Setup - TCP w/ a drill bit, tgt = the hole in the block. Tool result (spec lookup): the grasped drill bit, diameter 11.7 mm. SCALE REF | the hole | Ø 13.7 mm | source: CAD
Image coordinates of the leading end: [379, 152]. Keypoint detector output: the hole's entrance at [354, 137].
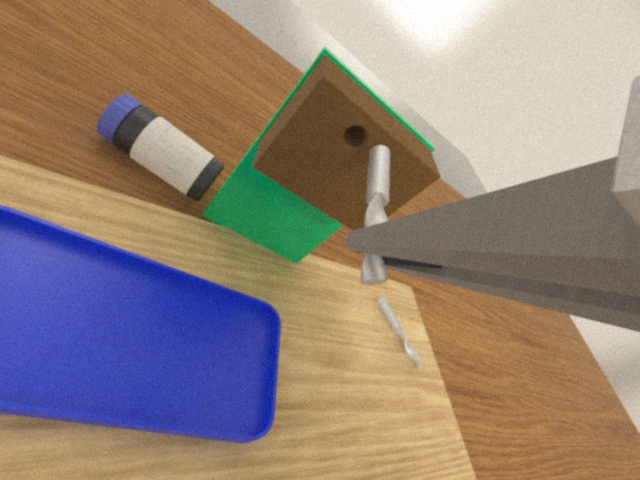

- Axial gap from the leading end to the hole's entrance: 7 mm
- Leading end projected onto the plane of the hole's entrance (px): [378, 145]
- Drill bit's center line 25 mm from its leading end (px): [378, 183]
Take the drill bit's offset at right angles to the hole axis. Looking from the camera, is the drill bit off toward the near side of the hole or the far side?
Far side
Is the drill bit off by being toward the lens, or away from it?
Away from the lens, 8 mm.
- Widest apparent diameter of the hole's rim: 24 px
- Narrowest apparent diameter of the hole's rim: 21 px
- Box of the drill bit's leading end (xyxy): [371, 145, 387, 158]
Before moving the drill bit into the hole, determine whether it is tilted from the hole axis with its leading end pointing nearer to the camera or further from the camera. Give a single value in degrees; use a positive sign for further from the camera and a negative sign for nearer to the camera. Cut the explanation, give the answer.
-8.8
